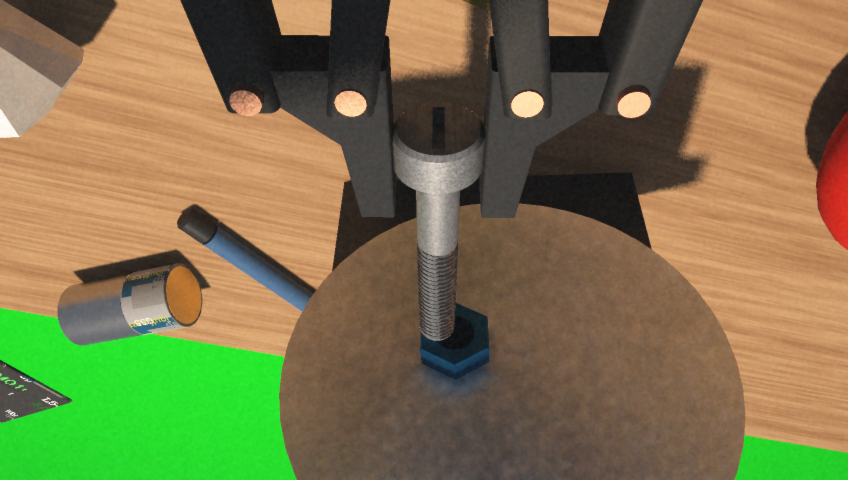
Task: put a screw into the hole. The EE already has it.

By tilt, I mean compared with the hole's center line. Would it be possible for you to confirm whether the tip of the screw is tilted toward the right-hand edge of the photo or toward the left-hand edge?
It is tilted toward the left-hand edge.
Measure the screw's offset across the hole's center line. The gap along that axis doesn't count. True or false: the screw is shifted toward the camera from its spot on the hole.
False
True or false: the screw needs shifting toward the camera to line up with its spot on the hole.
True
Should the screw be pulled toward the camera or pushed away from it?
pulled
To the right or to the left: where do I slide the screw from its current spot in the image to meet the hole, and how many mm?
To the right, 4 mm
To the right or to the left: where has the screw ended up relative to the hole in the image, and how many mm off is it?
To the left, 4 mm
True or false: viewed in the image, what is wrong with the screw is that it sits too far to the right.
False
